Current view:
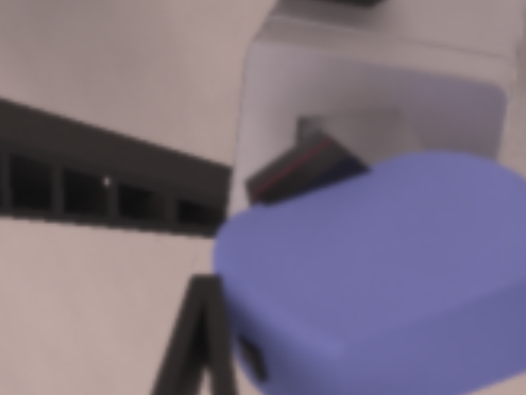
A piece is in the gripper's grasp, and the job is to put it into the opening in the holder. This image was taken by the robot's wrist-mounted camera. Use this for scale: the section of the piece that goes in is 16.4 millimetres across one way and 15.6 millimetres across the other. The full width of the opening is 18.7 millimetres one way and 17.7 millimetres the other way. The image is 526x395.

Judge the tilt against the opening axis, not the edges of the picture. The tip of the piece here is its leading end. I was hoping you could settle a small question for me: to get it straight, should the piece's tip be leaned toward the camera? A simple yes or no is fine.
Yes
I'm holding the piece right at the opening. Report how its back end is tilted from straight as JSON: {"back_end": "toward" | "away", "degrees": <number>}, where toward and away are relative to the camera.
{"back_end": "toward", "degrees": 16}
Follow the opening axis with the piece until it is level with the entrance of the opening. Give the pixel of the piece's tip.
[321, 170]
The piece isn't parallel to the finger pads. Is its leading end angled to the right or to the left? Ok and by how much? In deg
Left, 15 degrees
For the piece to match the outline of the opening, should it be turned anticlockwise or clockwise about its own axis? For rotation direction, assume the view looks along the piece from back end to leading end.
Clockwise
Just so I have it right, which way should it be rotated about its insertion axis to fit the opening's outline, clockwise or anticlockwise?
Clockwise
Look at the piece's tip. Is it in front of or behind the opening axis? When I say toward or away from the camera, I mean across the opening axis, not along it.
Behind
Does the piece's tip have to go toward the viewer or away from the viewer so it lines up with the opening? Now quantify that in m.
Toward, 0.0012 m
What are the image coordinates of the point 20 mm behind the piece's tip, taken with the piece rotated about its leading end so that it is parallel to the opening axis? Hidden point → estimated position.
[271, 293]
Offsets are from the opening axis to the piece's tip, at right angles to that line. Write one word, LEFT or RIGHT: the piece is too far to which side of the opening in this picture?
LEFT
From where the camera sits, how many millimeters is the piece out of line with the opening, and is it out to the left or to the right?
4.3 mm, to the left
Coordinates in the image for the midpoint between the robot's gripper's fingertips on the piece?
[394, 298]
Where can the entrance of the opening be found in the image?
[360, 175]
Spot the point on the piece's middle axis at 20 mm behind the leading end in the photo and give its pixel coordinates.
[385, 276]
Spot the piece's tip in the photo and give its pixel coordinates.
[309, 199]
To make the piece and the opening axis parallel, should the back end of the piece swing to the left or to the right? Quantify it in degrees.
Left, 29 degrees
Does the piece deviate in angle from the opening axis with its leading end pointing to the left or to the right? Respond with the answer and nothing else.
Left
